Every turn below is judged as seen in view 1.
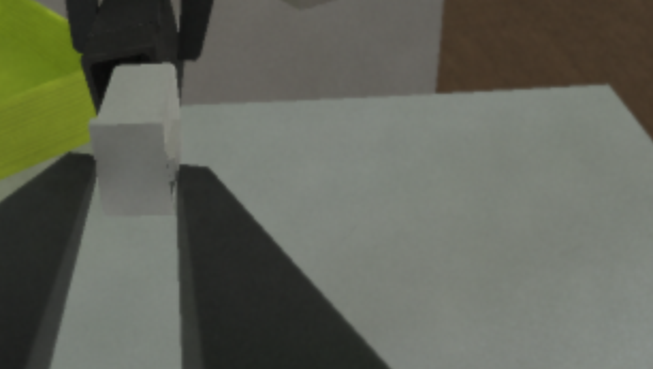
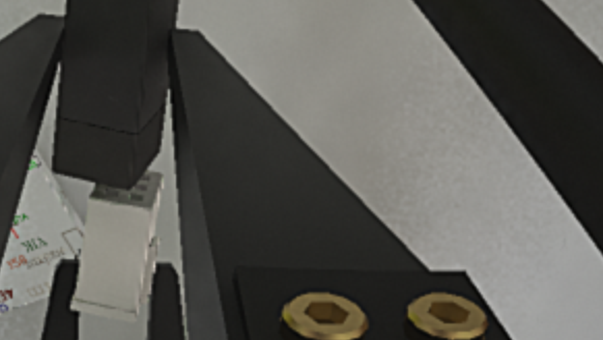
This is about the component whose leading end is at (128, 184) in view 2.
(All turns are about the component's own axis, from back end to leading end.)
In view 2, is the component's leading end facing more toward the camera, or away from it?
toward

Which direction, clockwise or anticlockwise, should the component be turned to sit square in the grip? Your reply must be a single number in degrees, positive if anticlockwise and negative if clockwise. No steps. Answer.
-12
